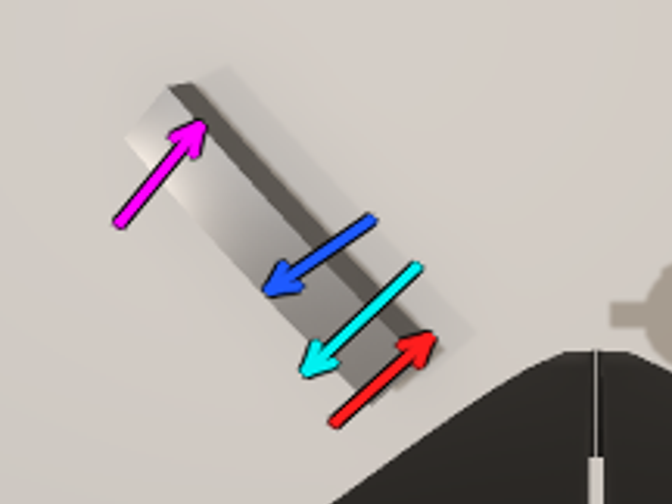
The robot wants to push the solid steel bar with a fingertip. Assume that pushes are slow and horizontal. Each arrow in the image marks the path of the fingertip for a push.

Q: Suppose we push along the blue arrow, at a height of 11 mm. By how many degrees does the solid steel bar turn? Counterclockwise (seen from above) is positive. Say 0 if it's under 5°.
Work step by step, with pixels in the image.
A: The push goes from (370, 220) to (270, 289).
In the image, it goes mostly left.
The center of mass is at (275, 242).
The push's line passes below the center of mass.
Pushing left, below the center of mass, turns it clockwise.
Answer: -29
